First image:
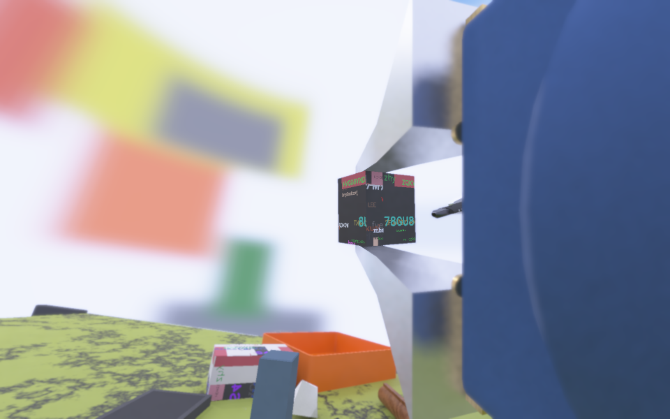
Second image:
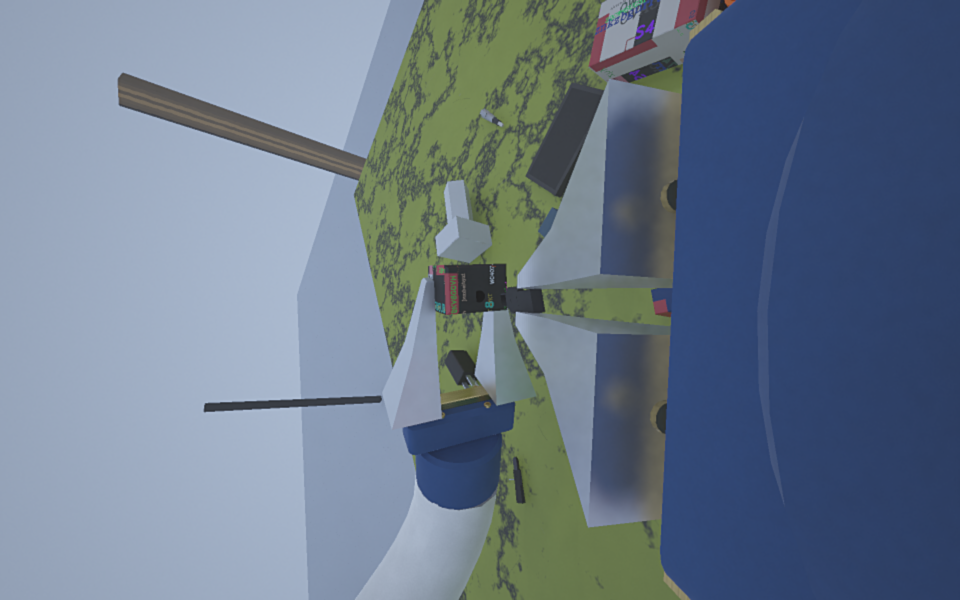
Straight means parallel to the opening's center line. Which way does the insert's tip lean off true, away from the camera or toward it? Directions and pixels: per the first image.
Toward
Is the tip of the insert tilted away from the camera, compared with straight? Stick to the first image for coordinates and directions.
No
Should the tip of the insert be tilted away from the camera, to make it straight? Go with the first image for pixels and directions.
Yes
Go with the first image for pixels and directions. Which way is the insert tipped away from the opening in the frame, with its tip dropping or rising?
dropping
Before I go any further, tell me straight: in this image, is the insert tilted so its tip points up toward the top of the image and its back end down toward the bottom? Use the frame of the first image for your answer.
No
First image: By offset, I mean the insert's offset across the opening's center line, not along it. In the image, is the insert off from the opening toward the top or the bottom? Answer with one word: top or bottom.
bottom
